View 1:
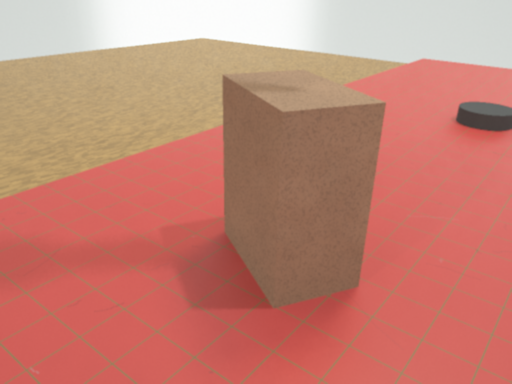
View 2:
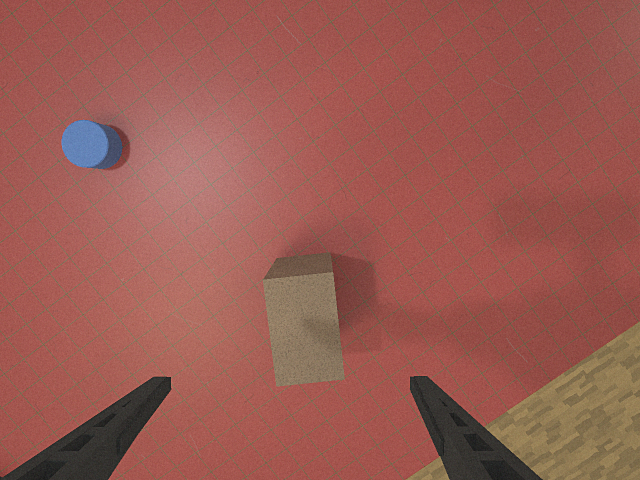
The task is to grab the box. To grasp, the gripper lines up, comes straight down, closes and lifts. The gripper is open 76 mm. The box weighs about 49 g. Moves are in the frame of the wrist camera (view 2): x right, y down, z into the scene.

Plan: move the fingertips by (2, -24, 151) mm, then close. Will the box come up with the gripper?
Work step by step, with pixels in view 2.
Open fingertips: (250, 273) and (367, 272)
Their height above the table: 37 mm
Way in: clear.
The fingers overlap it by 43 mm from their tips.
Width at the pads: 39 mm
Once gripped, the pads press on it head-on.
Weight: about 49 g
Center of mass: (306, 311), 25 mm horizontally from the middle of where it's gripped
The pads can hold that.
Answer: Yes.
